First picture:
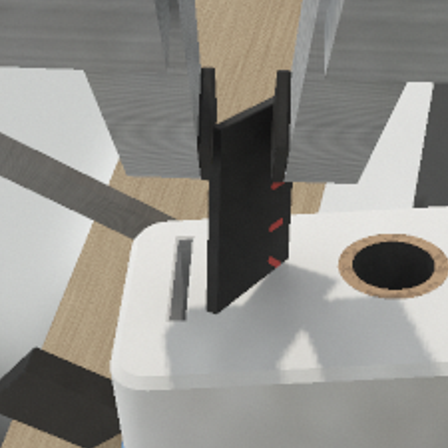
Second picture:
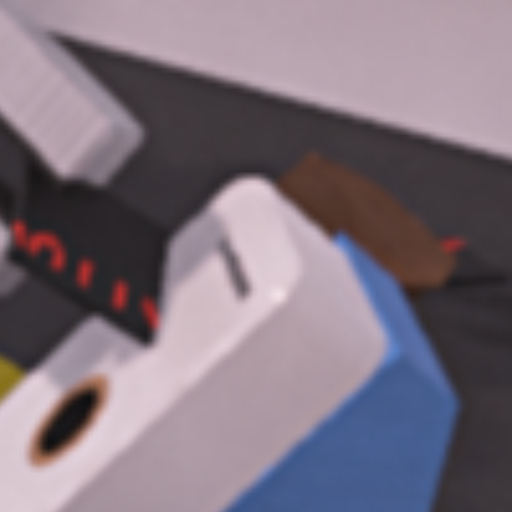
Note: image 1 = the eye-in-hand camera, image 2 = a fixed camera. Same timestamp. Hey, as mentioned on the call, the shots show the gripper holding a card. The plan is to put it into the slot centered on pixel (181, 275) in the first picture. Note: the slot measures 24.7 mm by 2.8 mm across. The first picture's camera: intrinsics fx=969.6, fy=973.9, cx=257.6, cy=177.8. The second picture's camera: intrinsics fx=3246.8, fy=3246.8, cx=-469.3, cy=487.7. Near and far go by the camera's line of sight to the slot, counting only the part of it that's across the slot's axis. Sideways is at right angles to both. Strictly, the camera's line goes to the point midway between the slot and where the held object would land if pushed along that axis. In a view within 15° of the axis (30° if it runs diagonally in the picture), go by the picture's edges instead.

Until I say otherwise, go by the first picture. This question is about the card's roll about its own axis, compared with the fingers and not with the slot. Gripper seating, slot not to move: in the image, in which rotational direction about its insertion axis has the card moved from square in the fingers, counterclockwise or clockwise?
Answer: Clockwise

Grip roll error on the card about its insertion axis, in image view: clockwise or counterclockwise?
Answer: clockwise

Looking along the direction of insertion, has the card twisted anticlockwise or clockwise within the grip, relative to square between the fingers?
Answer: clockwise

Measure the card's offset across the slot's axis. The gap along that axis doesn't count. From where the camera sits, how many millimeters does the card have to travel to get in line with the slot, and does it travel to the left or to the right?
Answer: 11.8 mm, to the left

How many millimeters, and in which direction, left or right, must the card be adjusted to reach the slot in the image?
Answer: 11.8 mm, left

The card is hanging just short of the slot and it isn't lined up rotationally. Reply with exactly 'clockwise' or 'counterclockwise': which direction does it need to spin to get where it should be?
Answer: counterclockwise

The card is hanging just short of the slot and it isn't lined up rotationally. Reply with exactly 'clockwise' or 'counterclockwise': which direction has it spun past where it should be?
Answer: clockwise

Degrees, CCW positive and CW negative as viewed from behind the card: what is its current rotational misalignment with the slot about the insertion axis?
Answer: -31°

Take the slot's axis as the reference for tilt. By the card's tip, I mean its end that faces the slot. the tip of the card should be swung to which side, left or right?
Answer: right

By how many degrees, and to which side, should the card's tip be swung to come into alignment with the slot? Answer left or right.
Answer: 6 degrees, right

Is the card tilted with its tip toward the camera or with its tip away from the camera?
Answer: It's tilted 8° with its tip toward the camera.

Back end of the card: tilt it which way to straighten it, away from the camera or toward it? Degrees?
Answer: Toward the camera, 8°

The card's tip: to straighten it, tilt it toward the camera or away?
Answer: Away, by 8°.

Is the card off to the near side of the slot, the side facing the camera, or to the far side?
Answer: near

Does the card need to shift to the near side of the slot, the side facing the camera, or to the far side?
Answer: far
